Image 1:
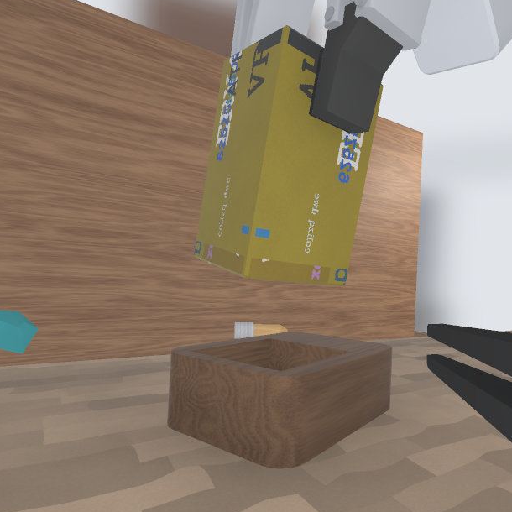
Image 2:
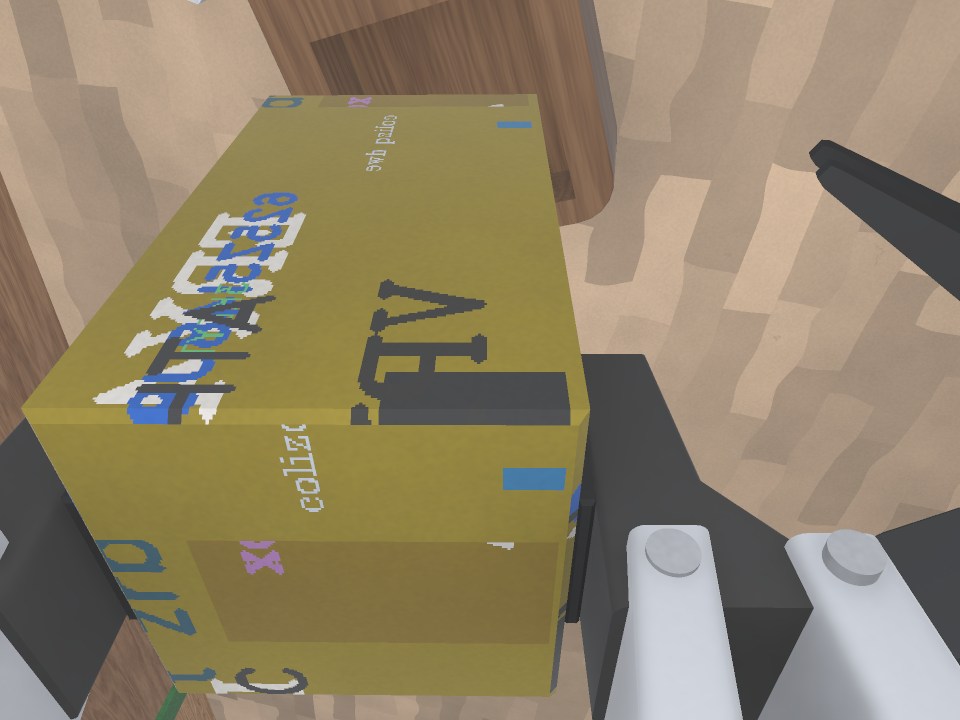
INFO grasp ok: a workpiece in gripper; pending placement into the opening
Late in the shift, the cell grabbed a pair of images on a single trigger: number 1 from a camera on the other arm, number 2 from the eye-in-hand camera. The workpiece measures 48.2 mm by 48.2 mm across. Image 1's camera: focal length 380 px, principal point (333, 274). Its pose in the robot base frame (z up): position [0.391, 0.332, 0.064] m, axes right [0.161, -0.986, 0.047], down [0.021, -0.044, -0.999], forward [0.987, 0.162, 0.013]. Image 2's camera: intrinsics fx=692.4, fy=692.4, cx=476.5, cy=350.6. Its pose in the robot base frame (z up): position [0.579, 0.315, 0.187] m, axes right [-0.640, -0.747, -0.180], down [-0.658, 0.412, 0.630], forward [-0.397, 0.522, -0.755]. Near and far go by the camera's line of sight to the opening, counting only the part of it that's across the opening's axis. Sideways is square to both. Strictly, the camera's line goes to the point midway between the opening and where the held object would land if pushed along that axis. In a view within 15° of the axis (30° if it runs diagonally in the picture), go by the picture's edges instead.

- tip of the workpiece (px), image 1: (268, 271)
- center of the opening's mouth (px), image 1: (274, 351)
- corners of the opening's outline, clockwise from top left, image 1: (189, 351), (269, 338), (351, 351), (280, 371)
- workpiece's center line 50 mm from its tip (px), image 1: (288, 156)
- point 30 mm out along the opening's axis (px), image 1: (277, 283)
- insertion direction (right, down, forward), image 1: [-0.05, 1.00, -0.01]
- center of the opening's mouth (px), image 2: (447, 123)
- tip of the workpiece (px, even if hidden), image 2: (412, 214)
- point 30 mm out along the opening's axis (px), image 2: (416, 180)
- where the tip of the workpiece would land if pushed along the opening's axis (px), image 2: (448, 144)
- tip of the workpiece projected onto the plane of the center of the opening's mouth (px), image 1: (264, 352)
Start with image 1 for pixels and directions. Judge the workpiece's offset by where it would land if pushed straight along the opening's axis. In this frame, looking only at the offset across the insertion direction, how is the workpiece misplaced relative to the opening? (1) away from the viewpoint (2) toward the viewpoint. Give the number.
2
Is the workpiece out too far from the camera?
No
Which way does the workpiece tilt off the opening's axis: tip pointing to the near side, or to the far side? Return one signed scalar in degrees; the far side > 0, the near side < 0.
7
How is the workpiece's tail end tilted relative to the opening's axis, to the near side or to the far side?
near side
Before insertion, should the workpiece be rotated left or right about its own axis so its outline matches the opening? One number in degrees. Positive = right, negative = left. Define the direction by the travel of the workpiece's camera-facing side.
17
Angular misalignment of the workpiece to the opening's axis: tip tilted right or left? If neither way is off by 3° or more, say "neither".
left
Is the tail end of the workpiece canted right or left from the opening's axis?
right
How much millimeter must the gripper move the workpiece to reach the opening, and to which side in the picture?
4.3 mm to the right
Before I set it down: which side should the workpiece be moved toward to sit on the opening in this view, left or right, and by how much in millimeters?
Right, 4.3 millimeters
